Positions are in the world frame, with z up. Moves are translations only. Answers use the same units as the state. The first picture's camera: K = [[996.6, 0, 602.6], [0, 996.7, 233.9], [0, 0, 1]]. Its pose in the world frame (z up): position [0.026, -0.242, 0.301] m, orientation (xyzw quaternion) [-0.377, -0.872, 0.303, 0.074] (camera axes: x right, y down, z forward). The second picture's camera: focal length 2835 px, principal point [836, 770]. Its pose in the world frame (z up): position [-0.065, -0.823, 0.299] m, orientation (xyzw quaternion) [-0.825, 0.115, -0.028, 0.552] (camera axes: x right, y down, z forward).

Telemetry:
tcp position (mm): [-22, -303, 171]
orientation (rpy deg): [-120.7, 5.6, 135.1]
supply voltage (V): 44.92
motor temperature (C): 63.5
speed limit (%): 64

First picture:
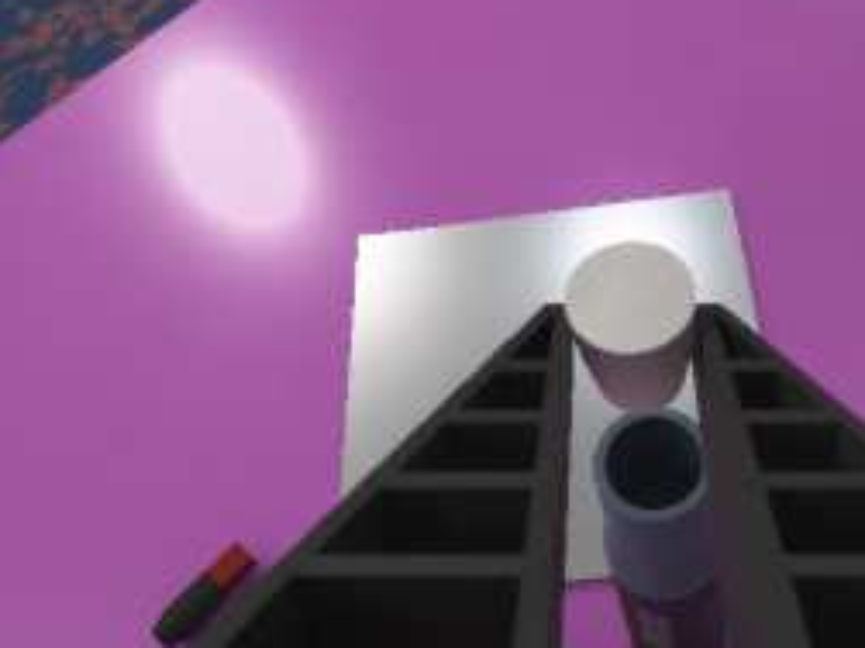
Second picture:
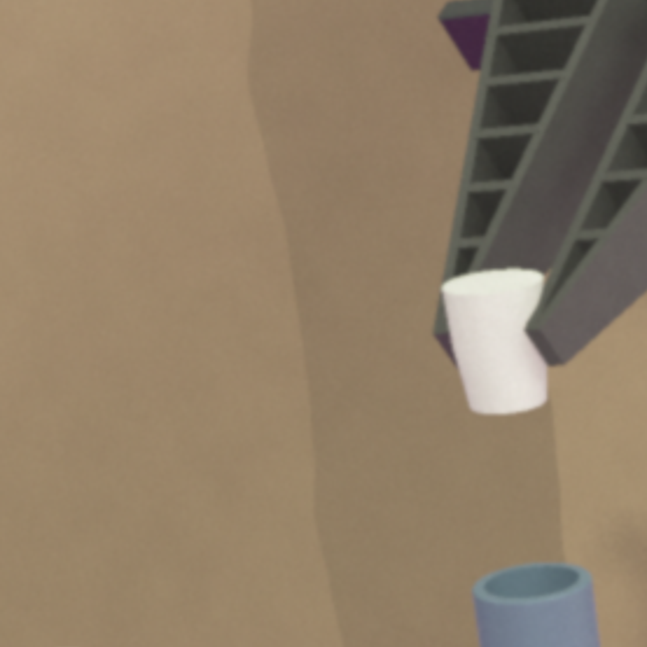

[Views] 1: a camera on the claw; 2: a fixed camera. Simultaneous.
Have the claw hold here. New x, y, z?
[-22, -303, 171]
